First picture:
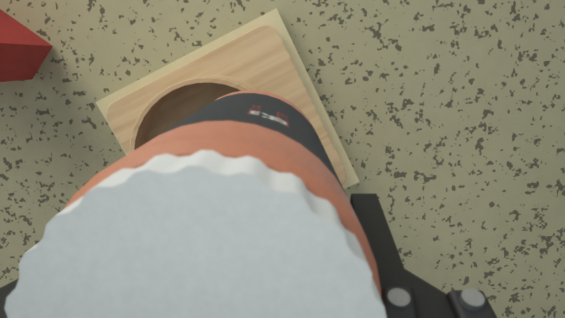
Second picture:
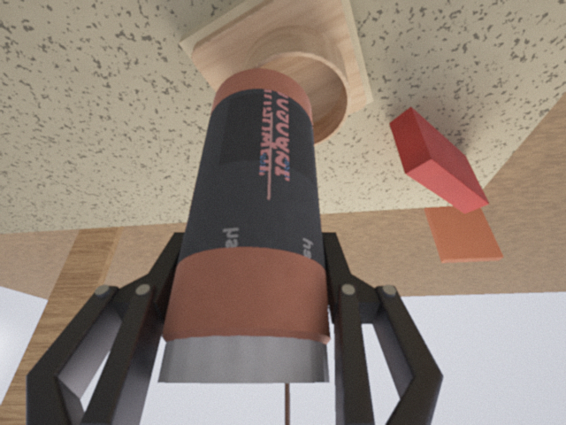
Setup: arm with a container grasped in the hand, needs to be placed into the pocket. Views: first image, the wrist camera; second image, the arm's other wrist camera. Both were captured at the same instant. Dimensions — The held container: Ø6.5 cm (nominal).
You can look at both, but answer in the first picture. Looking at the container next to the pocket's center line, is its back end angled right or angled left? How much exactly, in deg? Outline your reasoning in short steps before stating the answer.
Leading end at [252, 159]
50 mm back along its center line: [244, 187]
If it were straight, that would be at [244, 187]
The difference has a component of 0.0 px left
At about 2.72 px/mm, that's 0.0 / 2.72 = 0.0 mm
Its back end leans asin(0.0 / 50) = 0° that way
Answer: 0 degrees

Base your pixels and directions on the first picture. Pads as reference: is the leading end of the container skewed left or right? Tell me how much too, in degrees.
0 degrees

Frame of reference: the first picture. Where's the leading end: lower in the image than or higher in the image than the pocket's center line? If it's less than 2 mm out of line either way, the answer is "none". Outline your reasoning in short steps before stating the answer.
Leading end at [252, 159], pocket at [208, 158]
Gap along the axis ≈ 4.2 mm
Pushed straight in, it lands at [252, 157]
Its miss has a component of 0.4 px up in the image
Scale that way ≈ 2.05 px/mm
Offset = 0.4 / 2.05 = 0.2 mm
Answer: none
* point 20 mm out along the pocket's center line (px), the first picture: [202, 167]
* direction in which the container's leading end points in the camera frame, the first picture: [0.00, -0.20, 0.98]
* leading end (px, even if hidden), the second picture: [262, 114]
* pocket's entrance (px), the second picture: [293, 109]
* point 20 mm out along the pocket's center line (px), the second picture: [294, 130]
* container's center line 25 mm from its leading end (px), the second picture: [261, 140]
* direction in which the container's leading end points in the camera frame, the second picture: [0.00, -0.85, 0.53]
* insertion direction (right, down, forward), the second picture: [0.00, -0.85, 0.53]
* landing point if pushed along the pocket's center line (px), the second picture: [262, 110]

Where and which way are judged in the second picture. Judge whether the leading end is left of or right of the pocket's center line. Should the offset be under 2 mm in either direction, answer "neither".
left

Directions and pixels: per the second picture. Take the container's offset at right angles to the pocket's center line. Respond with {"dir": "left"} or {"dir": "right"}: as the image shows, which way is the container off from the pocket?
{"dir": "left"}

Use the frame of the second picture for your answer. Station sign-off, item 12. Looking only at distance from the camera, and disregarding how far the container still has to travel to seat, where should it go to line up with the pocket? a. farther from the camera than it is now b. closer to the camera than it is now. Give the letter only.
b

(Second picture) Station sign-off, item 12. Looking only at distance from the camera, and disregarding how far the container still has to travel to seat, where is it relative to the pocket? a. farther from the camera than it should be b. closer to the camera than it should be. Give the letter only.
a
